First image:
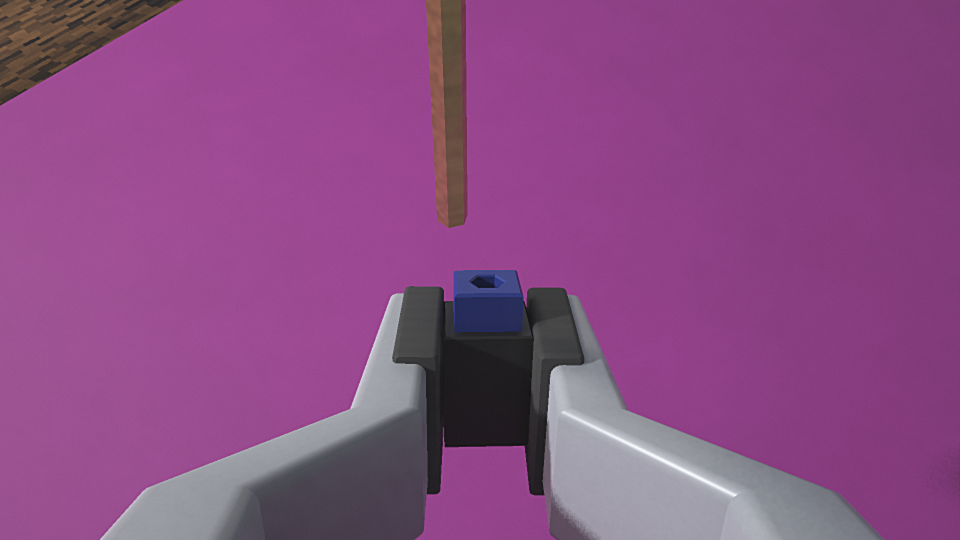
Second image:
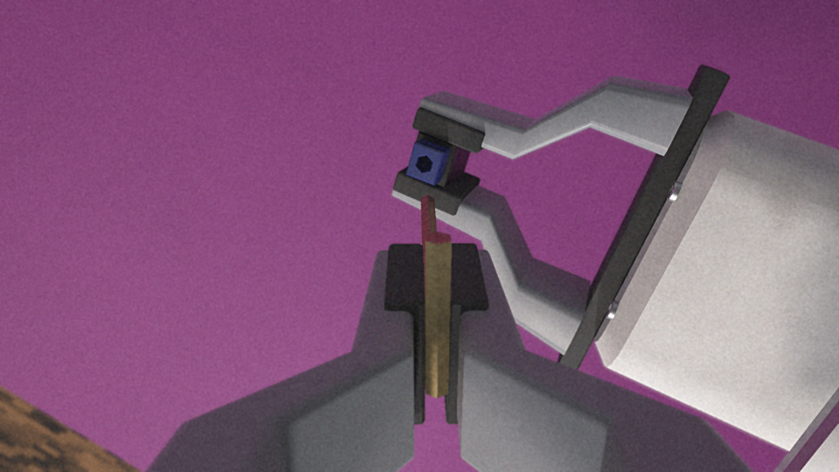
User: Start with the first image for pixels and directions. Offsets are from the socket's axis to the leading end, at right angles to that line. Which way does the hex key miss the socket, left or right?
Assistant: left
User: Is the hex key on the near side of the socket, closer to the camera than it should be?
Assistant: Yes
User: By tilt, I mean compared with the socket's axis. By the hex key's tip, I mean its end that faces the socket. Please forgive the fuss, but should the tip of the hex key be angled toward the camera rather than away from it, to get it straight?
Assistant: Yes
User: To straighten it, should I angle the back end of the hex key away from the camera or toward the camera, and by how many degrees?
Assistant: Away from the camera, 23 degrees
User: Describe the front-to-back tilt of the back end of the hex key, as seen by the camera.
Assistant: Leaning toward the camera
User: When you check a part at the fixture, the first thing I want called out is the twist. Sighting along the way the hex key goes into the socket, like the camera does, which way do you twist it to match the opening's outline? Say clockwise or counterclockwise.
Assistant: clockwise
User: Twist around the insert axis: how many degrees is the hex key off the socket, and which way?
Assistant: 15°, counterclockwise
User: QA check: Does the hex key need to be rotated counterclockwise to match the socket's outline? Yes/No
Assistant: No
